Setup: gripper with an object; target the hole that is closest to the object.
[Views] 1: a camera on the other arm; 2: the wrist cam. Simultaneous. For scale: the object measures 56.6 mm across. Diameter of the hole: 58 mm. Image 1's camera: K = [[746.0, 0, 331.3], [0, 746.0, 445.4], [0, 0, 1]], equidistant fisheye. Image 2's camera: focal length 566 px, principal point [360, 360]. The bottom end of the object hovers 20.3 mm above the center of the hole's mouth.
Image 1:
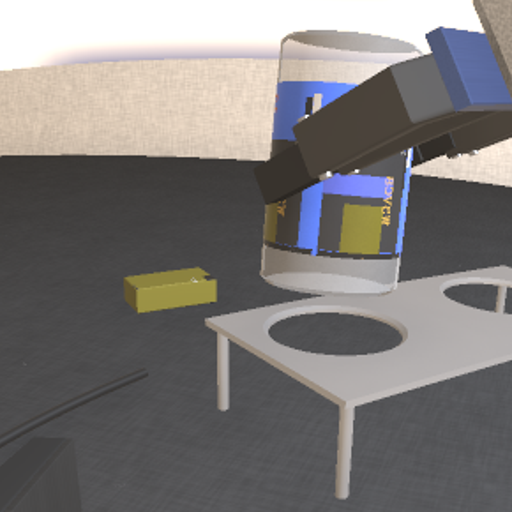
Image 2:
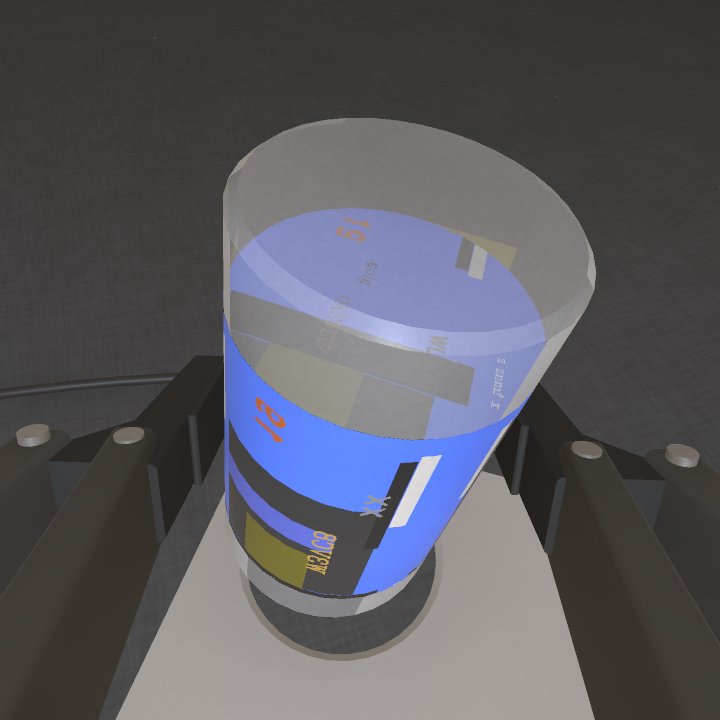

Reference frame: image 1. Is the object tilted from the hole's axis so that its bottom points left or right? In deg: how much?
2.7 degrees left
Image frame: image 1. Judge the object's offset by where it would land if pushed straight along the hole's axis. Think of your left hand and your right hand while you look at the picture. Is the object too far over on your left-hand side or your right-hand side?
It's too far over on the left-hand side.
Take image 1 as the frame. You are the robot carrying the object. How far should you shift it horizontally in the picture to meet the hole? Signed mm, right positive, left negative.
+4.1 mm
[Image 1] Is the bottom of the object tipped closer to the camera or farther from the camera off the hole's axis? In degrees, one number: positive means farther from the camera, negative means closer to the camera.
-6.7
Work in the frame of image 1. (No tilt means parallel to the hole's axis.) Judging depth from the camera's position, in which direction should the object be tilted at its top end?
Toward the camera's position
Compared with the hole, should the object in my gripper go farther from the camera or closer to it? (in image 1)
It should go farther from the camera.
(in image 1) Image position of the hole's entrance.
[335, 328]
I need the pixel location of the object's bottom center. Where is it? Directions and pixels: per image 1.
[328, 283]
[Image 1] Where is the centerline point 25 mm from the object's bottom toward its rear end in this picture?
[334, 224]
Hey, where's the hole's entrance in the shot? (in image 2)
[342, 548]
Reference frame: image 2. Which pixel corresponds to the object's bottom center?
[328, 513]
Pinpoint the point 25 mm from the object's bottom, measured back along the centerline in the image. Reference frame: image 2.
[342, 467]
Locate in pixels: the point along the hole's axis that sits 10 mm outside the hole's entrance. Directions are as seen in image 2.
[343, 535]
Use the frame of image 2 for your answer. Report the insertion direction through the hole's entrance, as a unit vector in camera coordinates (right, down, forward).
[-0.05, 0.64, 0.77]
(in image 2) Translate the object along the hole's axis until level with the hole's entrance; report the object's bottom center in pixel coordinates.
[328, 542]
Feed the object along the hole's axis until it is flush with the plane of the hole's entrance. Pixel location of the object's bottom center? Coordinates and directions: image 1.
[326, 329]
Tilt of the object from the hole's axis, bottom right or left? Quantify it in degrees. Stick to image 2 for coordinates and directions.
7.0 degrees left
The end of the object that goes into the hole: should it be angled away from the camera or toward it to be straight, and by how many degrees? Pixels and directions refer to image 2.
Away from the camera, 1.9°
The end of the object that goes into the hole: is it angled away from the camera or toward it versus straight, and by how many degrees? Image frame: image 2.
Toward the camera, 1.9°
